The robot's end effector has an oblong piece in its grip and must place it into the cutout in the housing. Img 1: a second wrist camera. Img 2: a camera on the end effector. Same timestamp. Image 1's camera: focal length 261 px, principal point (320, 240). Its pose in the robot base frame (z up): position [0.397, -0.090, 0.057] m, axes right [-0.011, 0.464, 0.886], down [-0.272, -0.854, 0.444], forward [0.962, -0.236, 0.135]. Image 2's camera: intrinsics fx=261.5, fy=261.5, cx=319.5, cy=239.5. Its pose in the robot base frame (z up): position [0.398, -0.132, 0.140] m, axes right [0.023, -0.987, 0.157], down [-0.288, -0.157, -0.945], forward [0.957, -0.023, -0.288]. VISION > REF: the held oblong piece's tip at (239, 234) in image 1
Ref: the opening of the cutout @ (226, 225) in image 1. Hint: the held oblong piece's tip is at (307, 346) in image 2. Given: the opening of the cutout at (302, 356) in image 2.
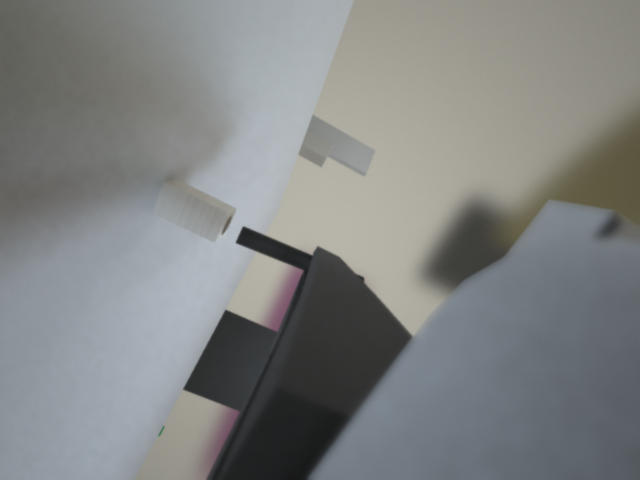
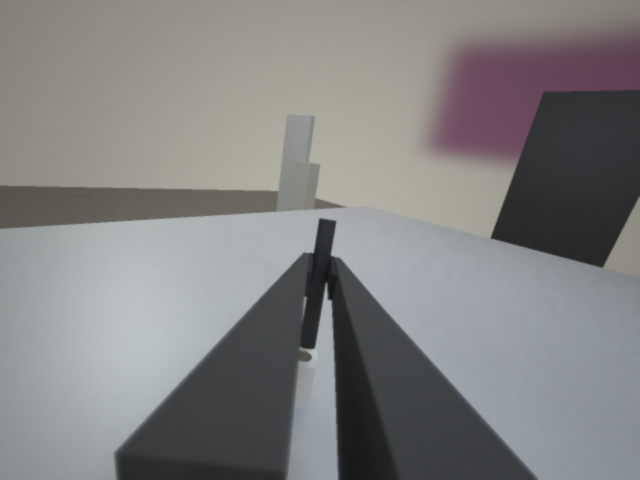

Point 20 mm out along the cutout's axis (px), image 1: (263, 243)
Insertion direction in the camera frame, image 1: [-0.89, -0.44, -0.14]
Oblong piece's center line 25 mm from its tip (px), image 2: (313, 304)
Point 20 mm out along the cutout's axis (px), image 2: (307, 326)
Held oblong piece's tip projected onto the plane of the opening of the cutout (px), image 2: (305, 356)
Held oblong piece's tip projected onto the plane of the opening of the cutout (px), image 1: (225, 228)

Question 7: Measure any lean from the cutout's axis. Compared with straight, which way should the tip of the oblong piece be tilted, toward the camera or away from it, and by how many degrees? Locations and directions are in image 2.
Away from the camera, 10°

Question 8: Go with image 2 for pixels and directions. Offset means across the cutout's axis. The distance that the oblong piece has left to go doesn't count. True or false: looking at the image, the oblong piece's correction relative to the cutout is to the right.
False

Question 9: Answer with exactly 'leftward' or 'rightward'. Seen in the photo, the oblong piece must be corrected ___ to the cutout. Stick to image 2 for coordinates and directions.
leftward
